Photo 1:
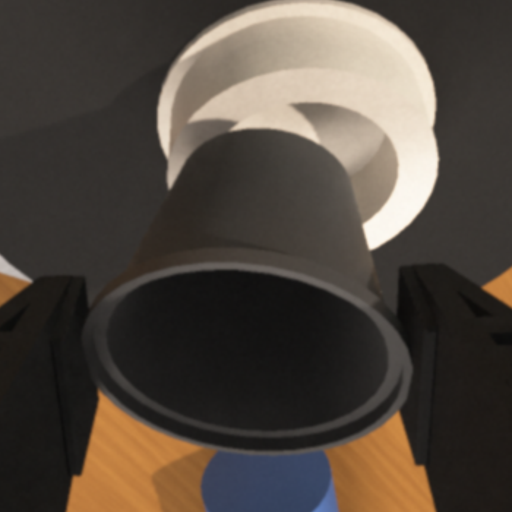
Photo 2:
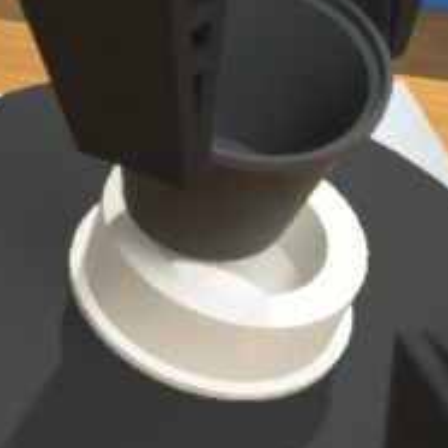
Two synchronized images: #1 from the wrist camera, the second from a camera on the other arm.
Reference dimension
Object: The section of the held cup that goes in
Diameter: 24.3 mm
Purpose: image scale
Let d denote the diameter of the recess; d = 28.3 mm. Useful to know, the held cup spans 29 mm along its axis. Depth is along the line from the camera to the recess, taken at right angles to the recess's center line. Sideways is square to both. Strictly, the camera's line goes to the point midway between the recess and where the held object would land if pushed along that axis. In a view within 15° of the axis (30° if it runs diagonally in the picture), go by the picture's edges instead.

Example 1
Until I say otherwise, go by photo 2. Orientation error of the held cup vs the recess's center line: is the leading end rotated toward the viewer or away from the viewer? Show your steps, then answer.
Leading end at [205, 195]
20 mm back along its center line: [234, 100]
If it were straight, that would be at [246, 92]
The difference has a component of 10.6 px toward the viewer
At about 4.59 px/mm, that's 10.6 / 4.59 = 2.3 mm
Its tail end leans asin(2.3 / 20) = 7° that way, so its leading end points away from the viewer
Final answer: away

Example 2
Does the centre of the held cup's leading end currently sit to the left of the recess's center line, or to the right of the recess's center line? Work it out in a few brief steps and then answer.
Leading end at [205, 195], recess at [234, 225]
Gap along the axis ≈ 6.7 mm
Pushed straight in, it lands at [193, 227]
Its miss has a component of 37.6 px to the left
Scale that way ≈ 6.95 px/mm
Offset = 37.6 / 6.95 = 5.4 mm
Final answer: left

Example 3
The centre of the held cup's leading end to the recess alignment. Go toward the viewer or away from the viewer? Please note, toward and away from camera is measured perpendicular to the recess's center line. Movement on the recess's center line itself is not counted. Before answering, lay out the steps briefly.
Photo 2: leading end at [205, 195], recess at [234, 225]
Photo 1: leading end at [264, 195], recess at [302, 178]
Let g be the gap along the axis, d the offset away from photo 2's camera, and s the offset to the right in photo 2
s ≈ -5.4 mm
In photo 2 it looks 2.4 mm out along the axis: 0.74 g + 0.67 d + 0.01 s = 2.4
In photo 1 it looks -5.3 mm across the axis (right is positive): 0.95 d + 0.32 s = -5.3
Solving: g = 6.7 mm, d = -3.8 mm
Final answer: away

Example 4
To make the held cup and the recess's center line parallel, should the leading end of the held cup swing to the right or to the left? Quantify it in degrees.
left, 3°
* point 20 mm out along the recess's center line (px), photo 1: [313, 284]
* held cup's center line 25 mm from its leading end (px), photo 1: [247, 344]
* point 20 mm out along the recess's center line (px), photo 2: [276, 126]
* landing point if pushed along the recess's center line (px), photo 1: [262, 163]

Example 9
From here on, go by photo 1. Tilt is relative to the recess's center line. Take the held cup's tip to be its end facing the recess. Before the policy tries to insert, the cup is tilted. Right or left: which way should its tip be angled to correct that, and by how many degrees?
Left, 7 degrees

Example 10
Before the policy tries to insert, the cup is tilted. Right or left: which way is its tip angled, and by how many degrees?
Right, 7 degrees
